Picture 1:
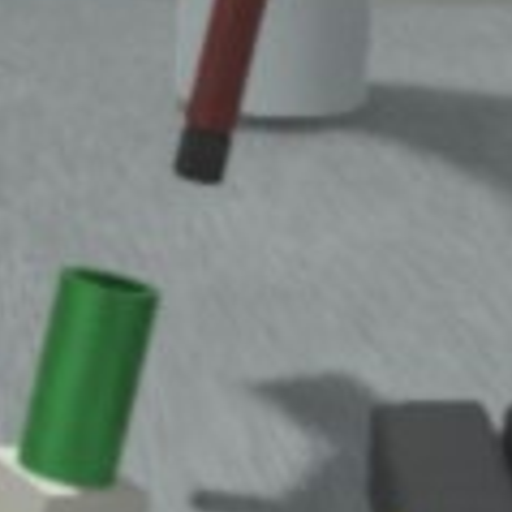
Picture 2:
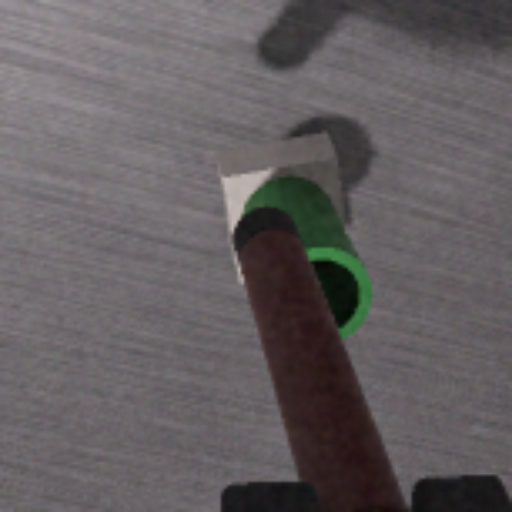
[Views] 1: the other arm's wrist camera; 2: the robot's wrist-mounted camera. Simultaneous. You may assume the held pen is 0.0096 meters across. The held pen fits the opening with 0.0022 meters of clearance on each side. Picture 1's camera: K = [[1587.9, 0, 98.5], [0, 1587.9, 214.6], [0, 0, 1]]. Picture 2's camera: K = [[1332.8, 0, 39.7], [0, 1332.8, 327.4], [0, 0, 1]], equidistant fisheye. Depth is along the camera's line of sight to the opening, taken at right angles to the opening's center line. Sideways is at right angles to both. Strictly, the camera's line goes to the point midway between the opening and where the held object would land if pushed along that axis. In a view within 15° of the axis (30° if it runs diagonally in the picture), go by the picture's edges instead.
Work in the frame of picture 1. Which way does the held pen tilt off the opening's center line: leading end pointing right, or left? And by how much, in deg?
0°
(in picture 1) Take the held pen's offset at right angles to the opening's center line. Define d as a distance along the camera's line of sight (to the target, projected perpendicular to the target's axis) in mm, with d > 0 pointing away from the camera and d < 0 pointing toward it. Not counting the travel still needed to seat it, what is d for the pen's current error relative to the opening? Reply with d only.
19.9
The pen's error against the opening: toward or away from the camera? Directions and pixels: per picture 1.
Away
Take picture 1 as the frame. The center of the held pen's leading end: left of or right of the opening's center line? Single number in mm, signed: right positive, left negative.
10.7
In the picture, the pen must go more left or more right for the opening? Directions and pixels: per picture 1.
More left
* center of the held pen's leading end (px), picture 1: [196, 180]
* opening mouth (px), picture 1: [110, 281]
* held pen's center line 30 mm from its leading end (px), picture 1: [235, 21]
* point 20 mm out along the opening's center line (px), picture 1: [137, 170]
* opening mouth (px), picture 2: [318, 298]
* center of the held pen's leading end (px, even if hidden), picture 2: [264, 234]
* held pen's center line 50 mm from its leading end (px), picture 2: [320, 399]
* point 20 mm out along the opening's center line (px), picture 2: [340, 352]
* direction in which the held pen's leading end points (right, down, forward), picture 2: [0.02, -0.44, 0.90]
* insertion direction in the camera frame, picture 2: [0.02, -0.44, 0.90]
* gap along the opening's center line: 18.5 mm
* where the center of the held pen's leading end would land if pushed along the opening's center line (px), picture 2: [249, 191]
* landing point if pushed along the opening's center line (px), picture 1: [172, 276]
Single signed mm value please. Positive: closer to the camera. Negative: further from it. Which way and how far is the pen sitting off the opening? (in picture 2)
22.1
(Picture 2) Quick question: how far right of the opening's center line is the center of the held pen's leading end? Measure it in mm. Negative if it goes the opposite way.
-4.5
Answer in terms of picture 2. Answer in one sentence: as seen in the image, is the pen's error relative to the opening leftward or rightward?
Its error is leftward.
